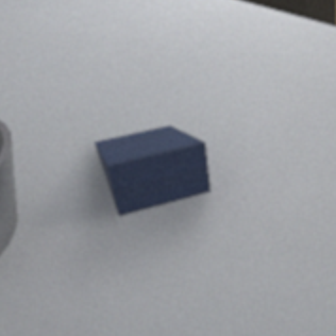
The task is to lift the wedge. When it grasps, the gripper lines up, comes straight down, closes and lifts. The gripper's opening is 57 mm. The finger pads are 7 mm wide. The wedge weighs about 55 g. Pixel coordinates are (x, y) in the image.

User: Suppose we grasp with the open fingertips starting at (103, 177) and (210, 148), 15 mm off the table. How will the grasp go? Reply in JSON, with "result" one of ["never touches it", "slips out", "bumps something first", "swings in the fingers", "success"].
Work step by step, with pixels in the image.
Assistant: Way in: clear.
The fingers overlap it by 10 mm from their tips.
Width at the pads: 47 mm
Once gripped, the pads press on it head-on.
Weight: about 55 g
Center of mass: (150, 160), 14 mm horizontally from the middle of where it's gripped
The pads can hold that.
Answer: {"result": "success"}
